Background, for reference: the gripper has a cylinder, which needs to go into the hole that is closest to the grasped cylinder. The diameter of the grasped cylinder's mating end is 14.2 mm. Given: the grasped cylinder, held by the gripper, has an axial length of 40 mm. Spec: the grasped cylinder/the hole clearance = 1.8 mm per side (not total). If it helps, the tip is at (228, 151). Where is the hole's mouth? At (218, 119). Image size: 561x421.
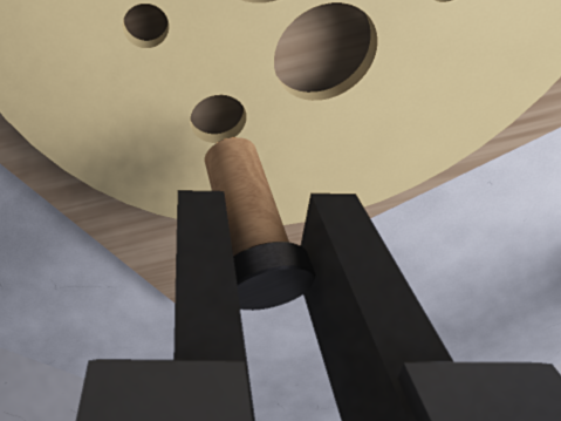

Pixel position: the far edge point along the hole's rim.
(223, 142)

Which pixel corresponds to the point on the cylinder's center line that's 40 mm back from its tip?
(270, 289)

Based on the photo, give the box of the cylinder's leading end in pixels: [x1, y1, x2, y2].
[209, 137, 248, 164]

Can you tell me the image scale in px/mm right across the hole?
3.2

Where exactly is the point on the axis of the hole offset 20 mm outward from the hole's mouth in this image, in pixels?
(227, 158)

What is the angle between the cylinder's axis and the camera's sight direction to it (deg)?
50°

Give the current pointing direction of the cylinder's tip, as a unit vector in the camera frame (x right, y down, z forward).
[-0.18, -0.75, 0.64]

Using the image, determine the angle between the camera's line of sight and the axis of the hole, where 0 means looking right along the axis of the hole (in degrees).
33°

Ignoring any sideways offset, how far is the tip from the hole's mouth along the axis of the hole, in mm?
21.5 mm

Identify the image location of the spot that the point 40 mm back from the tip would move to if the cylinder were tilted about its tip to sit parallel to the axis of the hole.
(257, 269)

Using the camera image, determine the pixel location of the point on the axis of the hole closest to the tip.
(228, 161)

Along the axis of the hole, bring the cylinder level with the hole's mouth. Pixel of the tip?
(218, 109)

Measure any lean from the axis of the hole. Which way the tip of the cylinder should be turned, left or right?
It should be turned to the right.

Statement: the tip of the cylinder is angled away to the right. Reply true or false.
false

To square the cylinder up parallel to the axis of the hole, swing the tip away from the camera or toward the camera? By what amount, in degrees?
Away, 13°

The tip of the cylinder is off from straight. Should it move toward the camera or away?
away

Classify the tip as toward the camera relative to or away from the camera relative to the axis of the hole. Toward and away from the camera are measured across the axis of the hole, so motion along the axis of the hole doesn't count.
Toward

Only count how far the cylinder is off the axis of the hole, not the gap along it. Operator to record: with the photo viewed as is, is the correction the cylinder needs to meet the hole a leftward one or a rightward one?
Leftward
